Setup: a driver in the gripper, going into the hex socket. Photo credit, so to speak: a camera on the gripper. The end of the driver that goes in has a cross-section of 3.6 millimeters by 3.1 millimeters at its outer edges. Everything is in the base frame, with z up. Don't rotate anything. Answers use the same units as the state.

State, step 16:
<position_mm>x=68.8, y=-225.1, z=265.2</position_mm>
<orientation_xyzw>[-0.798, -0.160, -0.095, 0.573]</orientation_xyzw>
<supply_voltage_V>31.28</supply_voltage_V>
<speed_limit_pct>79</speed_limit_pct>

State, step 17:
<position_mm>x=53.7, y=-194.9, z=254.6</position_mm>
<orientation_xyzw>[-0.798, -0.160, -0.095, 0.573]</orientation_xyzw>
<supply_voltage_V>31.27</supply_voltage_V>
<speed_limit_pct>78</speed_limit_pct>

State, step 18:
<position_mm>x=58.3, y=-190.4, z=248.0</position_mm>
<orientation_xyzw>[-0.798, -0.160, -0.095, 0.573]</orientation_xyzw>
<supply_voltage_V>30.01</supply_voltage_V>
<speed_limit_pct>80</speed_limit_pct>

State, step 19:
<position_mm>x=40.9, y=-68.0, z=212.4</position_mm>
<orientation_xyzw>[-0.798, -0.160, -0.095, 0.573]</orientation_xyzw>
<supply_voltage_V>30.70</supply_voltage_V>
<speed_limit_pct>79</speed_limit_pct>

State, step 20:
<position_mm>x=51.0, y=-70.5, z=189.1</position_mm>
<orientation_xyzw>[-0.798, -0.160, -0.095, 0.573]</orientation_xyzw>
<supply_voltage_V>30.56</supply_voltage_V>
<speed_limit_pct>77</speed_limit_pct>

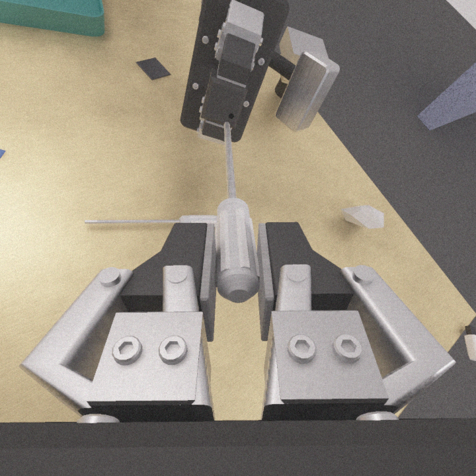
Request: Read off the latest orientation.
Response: [-0.798, -0.160, -0.095, 0.573]

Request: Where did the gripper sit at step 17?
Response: x=53.7, y=-194.9, z=254.6

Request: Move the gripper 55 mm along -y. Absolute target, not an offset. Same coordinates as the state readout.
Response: x=51.0, y=-125.5, z=189.1
